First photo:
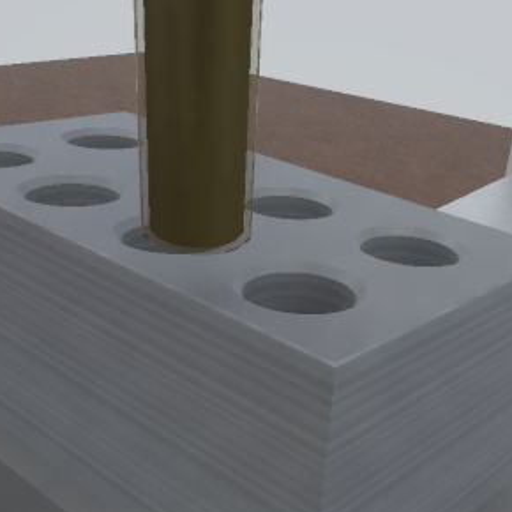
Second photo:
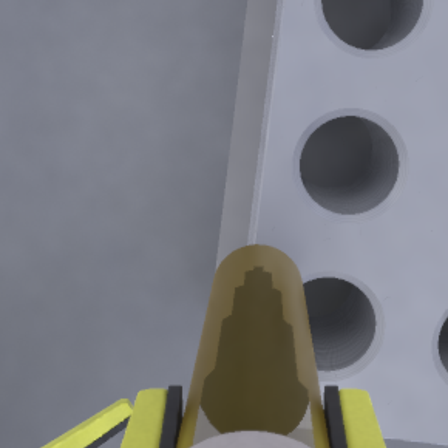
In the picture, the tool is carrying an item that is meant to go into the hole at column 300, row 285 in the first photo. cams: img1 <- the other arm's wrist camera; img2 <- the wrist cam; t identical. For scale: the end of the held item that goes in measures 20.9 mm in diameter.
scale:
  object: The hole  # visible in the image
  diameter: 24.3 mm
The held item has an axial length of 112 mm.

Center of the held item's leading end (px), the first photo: (196, 236)
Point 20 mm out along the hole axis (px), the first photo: (307, 189)
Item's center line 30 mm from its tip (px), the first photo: (198, 67)
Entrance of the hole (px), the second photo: (328, 326)
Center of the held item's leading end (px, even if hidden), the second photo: (257, 287)
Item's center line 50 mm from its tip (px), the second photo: (255, 366)
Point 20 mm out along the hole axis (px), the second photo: (335, 353)
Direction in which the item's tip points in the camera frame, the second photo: [0.01, -0.16, 0.99]
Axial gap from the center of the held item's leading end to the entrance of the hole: 0.0115 m
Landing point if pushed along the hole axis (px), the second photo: (257, 275)
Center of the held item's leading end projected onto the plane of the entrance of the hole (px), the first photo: (196, 291)

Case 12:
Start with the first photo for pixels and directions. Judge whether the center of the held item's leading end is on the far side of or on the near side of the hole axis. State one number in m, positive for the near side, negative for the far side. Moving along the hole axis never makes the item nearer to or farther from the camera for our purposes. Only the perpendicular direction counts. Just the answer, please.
0.0060

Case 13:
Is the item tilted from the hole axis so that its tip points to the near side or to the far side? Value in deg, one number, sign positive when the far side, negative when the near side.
1

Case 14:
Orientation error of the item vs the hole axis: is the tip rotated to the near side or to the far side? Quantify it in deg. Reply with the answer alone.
Far side, 1 deg

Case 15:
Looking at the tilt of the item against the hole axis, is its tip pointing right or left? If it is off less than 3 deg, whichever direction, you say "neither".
neither

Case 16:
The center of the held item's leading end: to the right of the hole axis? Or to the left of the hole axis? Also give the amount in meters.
Left, 0.0209 m

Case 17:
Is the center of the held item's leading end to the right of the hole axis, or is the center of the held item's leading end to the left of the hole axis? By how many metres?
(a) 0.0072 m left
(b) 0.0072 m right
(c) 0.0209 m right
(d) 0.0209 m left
d
